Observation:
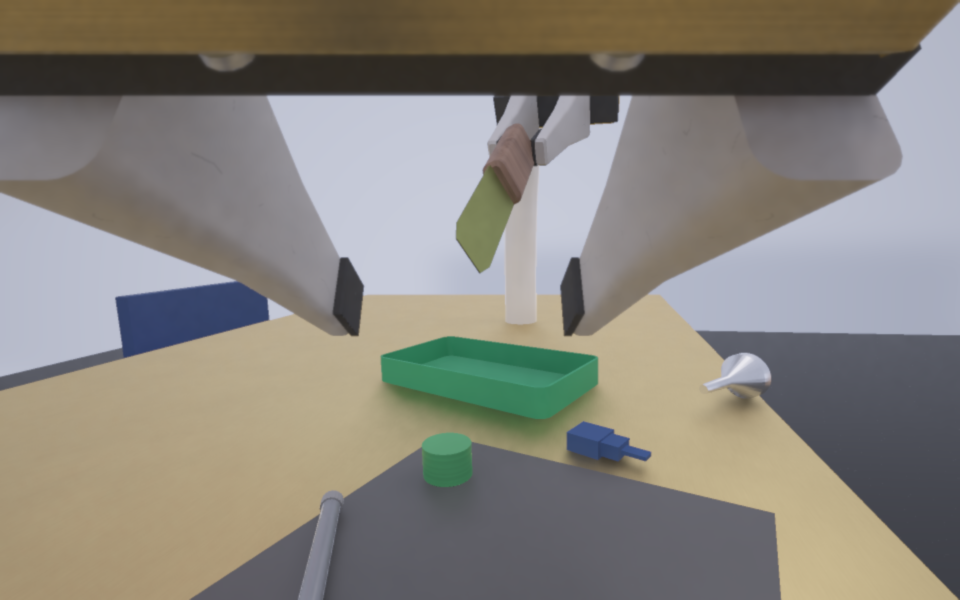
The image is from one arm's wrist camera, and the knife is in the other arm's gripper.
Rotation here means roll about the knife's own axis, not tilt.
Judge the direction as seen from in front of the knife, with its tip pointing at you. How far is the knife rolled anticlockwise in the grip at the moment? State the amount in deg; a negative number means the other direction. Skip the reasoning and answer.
23
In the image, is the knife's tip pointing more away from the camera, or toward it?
Toward
